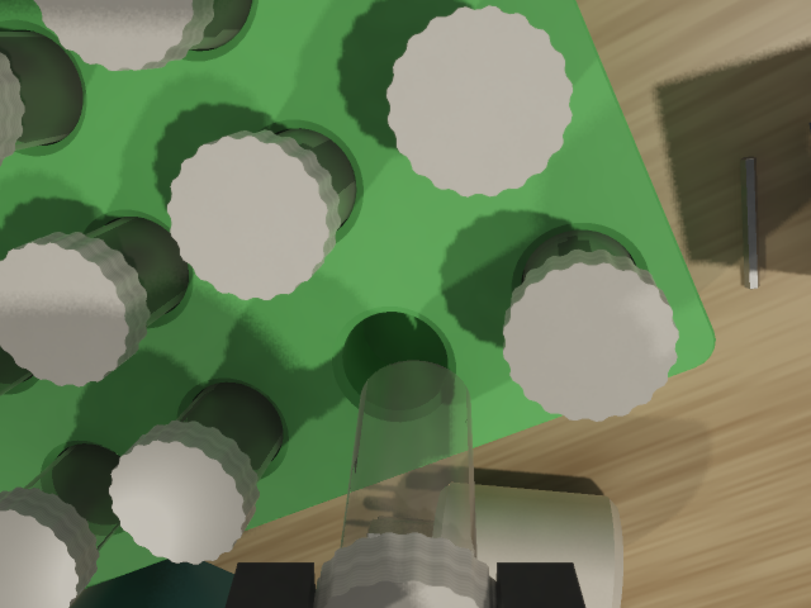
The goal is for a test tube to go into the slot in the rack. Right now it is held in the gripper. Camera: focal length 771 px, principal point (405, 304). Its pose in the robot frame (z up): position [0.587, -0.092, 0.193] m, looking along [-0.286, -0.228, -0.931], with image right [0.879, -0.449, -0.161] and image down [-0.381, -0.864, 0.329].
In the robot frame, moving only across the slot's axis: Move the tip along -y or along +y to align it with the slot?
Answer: +y

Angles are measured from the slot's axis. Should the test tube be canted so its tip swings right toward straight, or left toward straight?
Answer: Right

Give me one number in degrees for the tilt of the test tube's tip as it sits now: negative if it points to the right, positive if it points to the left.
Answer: +11°

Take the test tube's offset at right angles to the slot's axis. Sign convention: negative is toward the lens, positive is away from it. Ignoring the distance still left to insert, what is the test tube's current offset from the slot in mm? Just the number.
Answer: 1.1

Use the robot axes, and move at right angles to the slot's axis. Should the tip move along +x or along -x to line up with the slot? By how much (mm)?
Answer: -x, 4.4 mm

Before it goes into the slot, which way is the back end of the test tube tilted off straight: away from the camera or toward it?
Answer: The back end is tilted 13° away from the camera.

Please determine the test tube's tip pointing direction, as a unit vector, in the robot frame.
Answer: [0.02, 0.29, -0.96]

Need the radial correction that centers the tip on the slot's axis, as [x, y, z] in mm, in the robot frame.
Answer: [-4.4, 6.1, 0.0]

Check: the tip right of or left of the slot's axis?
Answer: Right

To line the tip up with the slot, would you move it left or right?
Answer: Left

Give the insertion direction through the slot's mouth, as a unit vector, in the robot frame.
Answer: [0.00, 0.00, -1.00]

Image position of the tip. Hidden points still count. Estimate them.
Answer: (415, 400)

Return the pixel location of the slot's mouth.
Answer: (393, 365)

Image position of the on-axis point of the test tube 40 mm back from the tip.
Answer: (408, 554)

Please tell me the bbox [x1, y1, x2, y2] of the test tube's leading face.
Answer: [366, 361, 465, 436]

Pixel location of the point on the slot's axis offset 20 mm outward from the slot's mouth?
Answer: (376, 405)

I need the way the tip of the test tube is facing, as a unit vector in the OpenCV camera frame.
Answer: [0.04, -0.57, 0.82]

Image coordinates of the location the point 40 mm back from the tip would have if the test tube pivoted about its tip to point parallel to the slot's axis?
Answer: (380, 505)

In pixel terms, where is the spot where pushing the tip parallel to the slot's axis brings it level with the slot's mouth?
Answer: (421, 381)
